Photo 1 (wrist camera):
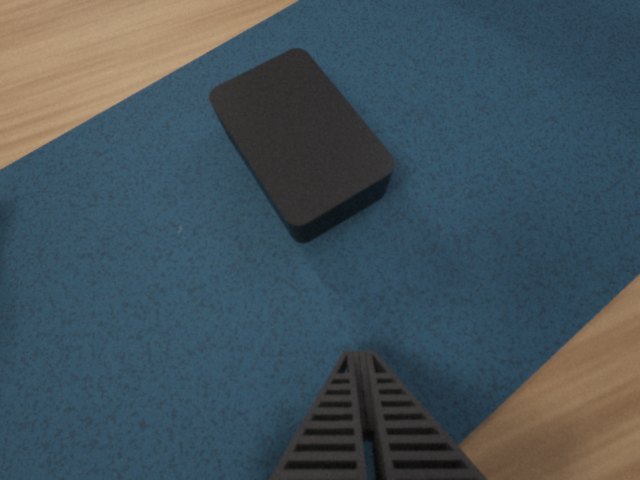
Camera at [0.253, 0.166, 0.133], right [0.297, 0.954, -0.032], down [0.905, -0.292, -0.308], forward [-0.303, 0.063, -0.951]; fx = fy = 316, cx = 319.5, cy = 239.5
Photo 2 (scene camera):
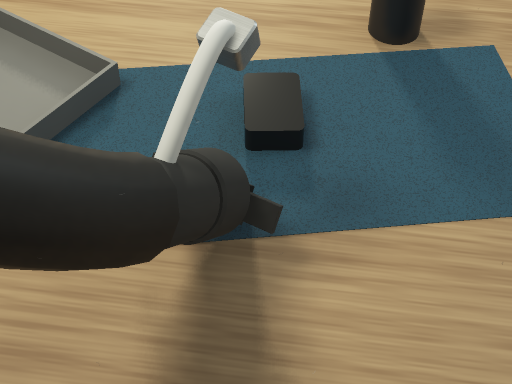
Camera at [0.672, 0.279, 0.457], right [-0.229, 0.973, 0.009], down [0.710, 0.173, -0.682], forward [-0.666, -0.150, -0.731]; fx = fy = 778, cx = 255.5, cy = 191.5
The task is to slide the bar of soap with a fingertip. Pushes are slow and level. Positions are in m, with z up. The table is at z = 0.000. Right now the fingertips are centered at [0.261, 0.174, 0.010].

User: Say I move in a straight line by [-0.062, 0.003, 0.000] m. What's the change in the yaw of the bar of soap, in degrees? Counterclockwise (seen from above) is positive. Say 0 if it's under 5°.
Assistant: 0

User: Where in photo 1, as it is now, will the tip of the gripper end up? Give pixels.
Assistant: [316, 205]

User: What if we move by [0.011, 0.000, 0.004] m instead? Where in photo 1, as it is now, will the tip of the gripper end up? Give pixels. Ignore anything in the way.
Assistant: [370, 390]

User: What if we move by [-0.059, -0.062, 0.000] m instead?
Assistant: [166, 256]

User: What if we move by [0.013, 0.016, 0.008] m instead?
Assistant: [420, 383]
